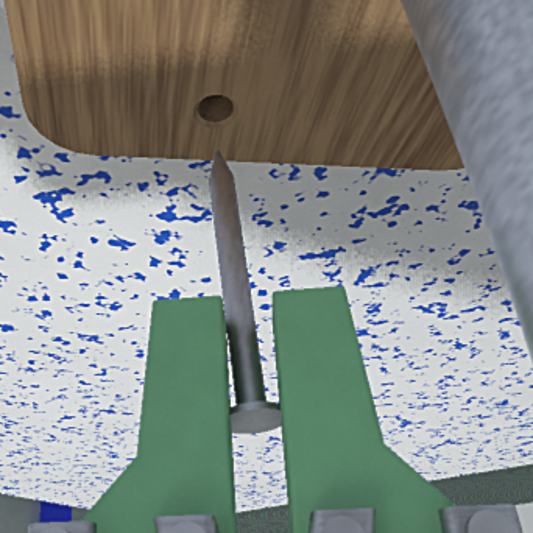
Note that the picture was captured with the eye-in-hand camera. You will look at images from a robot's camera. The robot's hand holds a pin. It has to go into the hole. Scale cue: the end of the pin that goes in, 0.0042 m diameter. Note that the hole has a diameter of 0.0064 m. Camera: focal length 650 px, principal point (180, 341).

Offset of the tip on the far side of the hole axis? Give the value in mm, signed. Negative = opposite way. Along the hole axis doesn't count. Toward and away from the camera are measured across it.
0.1
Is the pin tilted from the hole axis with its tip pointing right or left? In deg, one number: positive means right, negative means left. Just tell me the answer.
-3
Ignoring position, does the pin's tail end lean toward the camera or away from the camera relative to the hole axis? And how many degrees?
toward, 3°
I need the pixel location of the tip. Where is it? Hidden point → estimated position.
(217, 151)
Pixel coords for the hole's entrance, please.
(215, 112)
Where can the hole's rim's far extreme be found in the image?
(216, 125)
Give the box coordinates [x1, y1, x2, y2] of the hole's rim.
[197, 98, 234, 125]
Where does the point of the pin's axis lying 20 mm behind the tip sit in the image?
(230, 247)
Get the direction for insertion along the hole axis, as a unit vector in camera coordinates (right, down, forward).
[-0.02, -0.91, 0.42]
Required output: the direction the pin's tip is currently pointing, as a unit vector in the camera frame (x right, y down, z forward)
[-0.07, -0.88, 0.47]
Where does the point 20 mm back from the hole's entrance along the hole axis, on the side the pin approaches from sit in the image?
(220, 205)
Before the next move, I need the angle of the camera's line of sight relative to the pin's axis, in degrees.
46°
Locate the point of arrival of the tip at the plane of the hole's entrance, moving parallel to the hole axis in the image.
(215, 112)
